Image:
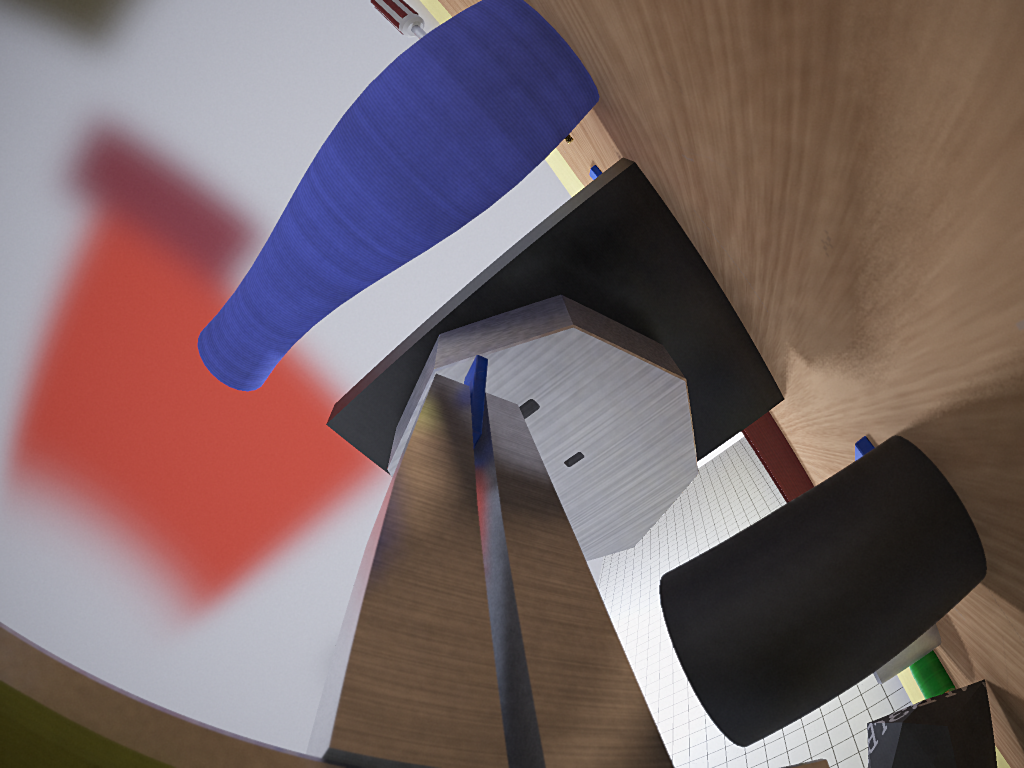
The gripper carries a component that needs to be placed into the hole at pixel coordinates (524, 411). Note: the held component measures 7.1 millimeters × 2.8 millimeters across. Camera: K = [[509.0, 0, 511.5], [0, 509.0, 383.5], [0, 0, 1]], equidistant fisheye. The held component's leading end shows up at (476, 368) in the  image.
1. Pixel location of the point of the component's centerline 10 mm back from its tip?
(473, 393)
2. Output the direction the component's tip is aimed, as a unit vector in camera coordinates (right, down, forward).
[0.00, -0.52, 0.85]
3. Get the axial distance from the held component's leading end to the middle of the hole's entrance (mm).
7.4
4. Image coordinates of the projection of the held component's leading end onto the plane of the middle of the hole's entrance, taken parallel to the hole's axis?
(476, 353)
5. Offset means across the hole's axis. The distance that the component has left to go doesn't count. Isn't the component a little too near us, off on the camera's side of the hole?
Yes
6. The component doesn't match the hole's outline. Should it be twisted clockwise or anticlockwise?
clockwise
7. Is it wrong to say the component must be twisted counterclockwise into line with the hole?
Yes
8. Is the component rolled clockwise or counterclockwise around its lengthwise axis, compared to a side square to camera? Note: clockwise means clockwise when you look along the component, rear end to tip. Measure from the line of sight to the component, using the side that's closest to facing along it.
Clockwise
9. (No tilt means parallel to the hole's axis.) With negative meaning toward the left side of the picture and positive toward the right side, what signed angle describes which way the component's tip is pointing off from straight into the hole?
+4°
